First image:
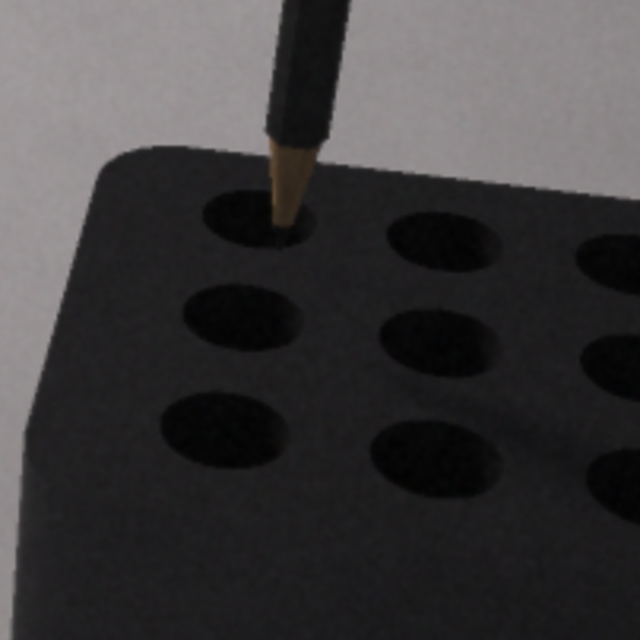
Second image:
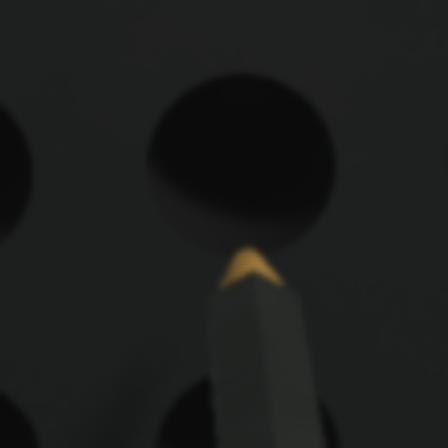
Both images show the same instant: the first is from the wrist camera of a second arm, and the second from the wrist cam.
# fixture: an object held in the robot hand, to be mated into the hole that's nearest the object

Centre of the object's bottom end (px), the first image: (279, 249)
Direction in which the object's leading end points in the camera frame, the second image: [0.00, -0.10, 0.99]

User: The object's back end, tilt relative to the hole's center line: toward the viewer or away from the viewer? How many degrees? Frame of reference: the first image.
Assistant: 0.0 degrees
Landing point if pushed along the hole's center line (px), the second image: (240, 204)
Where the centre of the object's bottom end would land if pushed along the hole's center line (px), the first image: (268, 321)
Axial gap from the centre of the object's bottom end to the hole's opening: 10 mm
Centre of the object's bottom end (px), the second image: (245, 247)
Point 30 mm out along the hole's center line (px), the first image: (275, 92)
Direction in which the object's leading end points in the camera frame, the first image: [-0.02, 0.76, 0.65]

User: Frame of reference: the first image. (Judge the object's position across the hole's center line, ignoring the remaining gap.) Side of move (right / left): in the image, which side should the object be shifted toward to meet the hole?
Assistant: Left

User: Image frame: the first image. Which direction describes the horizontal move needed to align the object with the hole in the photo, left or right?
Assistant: Left
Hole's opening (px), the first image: (243, 317)
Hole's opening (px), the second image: (241, 166)

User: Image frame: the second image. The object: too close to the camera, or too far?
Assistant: Too far

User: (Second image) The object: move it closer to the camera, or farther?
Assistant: Closer
